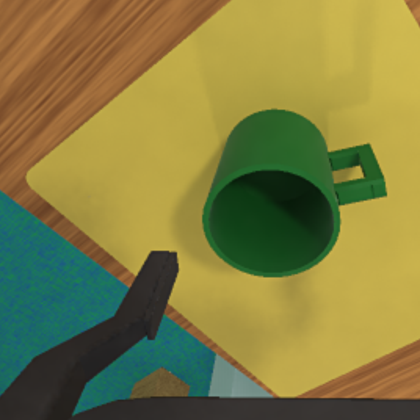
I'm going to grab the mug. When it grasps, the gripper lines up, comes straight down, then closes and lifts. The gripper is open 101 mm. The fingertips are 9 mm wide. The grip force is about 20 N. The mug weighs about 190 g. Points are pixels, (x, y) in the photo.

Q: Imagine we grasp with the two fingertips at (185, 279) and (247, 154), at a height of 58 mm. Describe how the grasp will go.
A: A finger hits the mug on the way in.
